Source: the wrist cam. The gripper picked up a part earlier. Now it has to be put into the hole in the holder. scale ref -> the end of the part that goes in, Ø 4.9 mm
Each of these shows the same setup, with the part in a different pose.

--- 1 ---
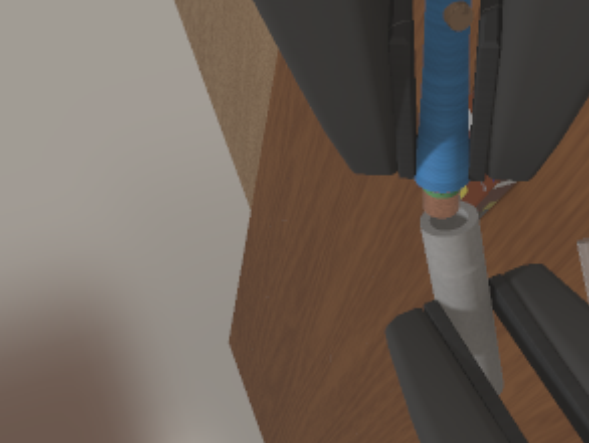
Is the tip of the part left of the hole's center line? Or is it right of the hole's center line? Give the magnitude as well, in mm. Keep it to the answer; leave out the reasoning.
0.8 mm left
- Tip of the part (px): (441, 207)
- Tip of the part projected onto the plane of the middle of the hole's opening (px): (443, 224)

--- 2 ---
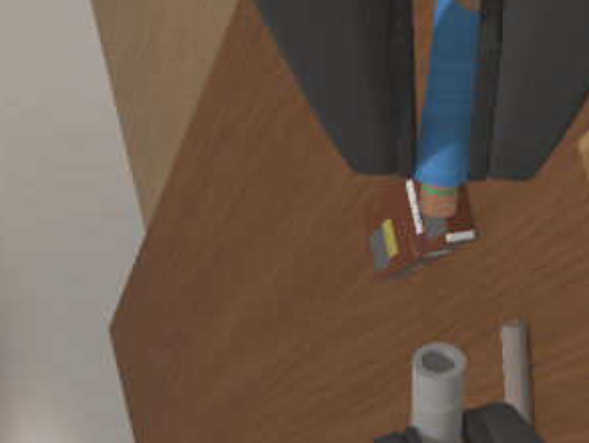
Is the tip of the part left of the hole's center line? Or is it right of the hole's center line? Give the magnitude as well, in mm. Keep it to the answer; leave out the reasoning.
1.0 mm left
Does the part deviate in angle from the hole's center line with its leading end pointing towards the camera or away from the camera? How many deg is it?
11° towards
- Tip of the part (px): (437, 209)
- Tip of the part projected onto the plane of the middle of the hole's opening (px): (432, 365)

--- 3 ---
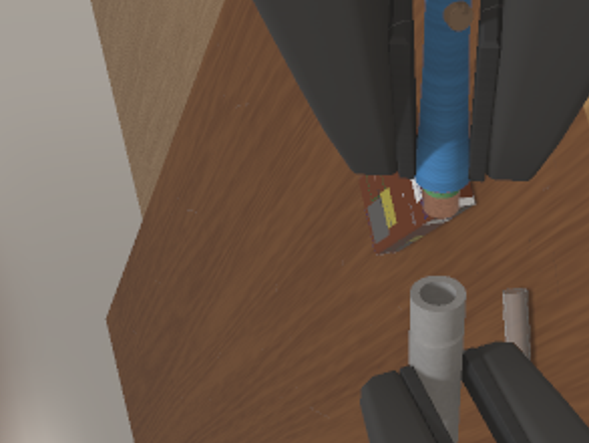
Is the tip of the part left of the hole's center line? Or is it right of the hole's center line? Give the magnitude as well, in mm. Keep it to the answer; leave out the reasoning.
0.0 mm
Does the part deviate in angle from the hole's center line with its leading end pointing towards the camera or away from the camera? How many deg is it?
0°
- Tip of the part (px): (441, 207)
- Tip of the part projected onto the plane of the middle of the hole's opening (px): (438, 293)

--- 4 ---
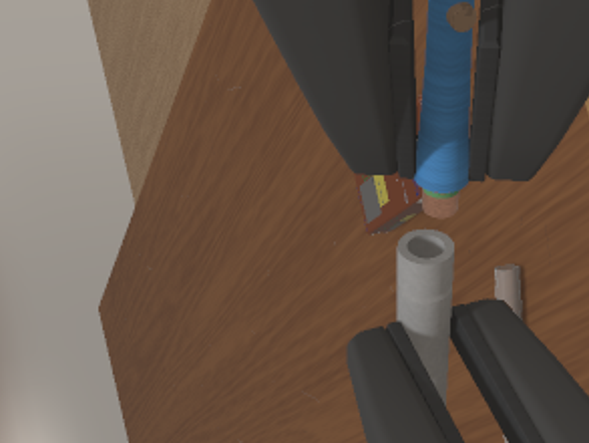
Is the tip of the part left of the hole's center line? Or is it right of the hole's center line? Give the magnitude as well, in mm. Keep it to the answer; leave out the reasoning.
1.7 mm right
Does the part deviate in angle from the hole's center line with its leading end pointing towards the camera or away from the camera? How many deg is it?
0°
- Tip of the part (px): (440, 207)
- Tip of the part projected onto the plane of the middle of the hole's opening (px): (437, 258)

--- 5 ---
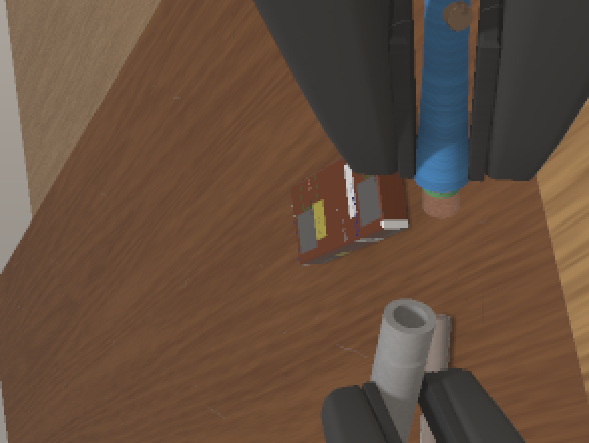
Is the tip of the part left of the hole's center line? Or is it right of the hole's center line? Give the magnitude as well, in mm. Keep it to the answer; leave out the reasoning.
0.9 mm right
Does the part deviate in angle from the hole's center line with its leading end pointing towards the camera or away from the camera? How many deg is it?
2° away
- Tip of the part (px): (441, 207)
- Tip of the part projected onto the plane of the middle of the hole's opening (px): (412, 333)

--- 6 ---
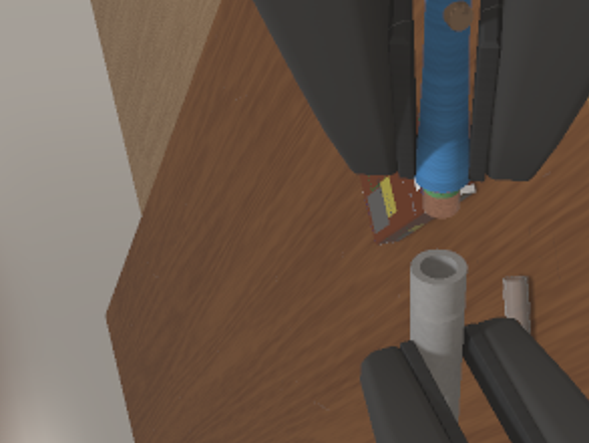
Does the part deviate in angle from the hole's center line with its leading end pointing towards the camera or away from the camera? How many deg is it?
0°
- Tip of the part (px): (441, 207)
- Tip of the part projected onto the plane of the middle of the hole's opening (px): (438, 273)

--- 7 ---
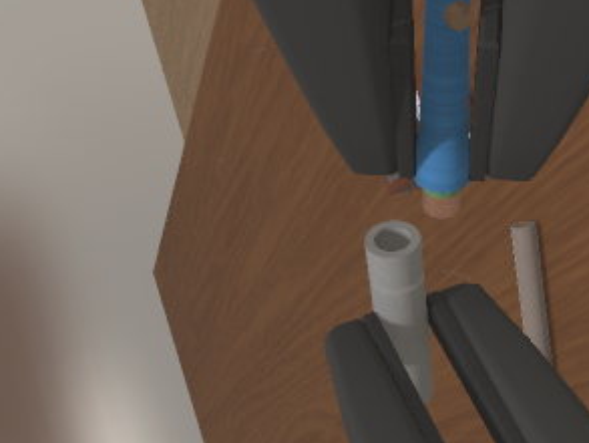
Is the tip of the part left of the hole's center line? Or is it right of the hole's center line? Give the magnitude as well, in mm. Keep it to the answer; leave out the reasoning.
7.1 mm right
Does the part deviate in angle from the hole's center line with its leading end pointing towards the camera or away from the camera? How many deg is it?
3° towards
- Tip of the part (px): (441, 207)
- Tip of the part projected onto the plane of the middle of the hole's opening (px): (444, 255)

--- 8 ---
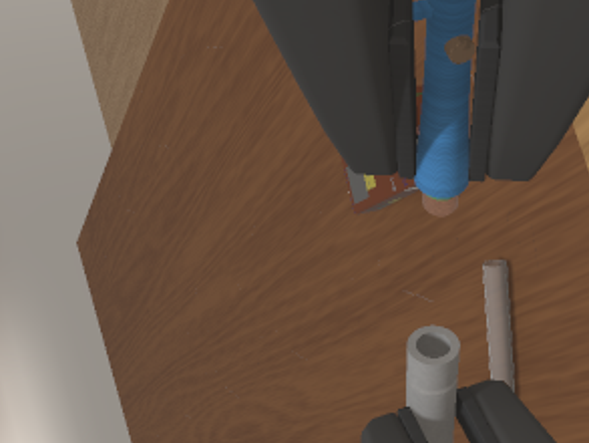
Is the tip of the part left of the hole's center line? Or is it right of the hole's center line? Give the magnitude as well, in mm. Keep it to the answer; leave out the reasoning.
0.0 mm
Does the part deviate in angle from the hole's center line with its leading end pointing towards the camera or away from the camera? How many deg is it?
7° away
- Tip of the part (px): (440, 203)
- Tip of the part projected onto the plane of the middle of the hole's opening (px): (434, 336)
